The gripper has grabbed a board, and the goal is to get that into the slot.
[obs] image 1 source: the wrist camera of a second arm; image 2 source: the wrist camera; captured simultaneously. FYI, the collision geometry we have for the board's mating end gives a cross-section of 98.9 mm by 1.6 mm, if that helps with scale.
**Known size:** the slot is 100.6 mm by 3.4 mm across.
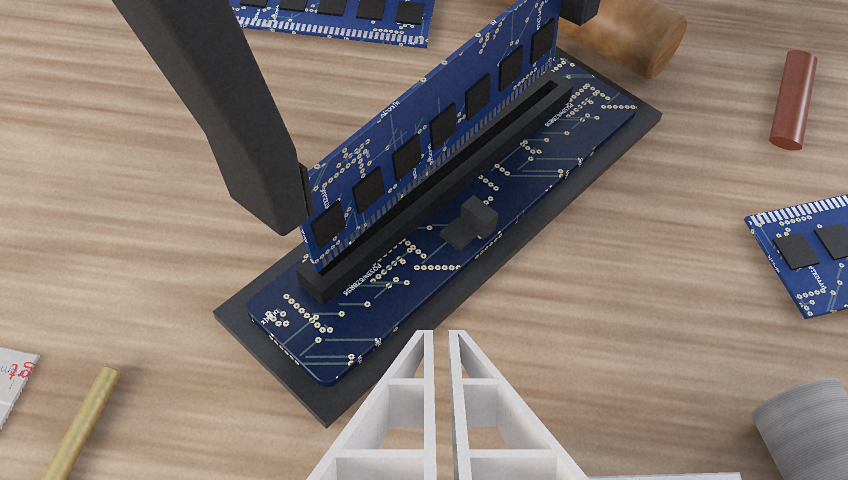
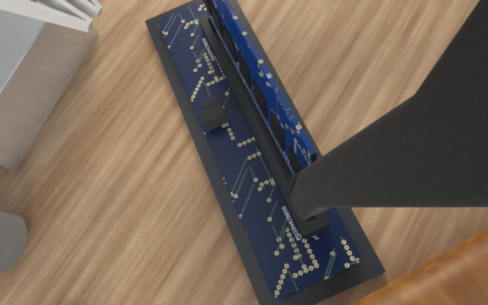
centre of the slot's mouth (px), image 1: [447, 168]
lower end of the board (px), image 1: [443, 159]
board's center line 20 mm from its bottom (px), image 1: [440, 111]
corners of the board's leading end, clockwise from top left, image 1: [320, 263], [544, 66], [548, 69], [325, 267]
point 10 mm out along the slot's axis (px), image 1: [449, 145]
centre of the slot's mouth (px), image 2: [255, 106]
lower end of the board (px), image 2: [253, 96]
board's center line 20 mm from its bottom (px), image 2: [247, 61]
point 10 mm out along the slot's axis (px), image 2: [251, 93]
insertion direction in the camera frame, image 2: [0.14, 0.39, 0.91]
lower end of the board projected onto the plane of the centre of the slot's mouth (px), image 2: [254, 102]
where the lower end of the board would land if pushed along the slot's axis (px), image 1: [442, 170]
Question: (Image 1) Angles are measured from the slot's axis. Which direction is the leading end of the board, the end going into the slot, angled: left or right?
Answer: right
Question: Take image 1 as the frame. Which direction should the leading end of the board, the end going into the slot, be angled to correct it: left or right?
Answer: left
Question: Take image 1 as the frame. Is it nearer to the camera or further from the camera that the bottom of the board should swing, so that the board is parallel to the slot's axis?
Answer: nearer
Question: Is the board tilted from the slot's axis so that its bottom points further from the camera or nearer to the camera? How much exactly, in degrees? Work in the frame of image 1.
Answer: 2° further
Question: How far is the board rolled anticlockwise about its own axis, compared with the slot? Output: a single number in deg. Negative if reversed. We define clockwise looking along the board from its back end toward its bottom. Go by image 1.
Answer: 0
